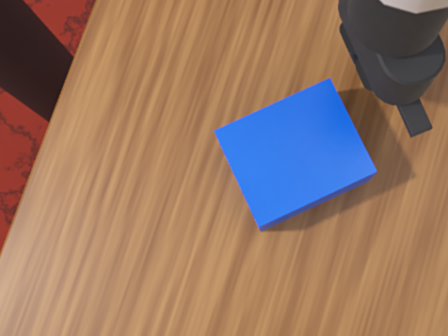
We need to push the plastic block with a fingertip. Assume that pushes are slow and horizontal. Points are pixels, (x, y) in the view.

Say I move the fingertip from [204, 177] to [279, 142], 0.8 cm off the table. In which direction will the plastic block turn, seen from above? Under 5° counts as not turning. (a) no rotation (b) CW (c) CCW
b

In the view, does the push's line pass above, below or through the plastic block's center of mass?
Above it

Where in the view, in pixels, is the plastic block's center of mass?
[294, 156]
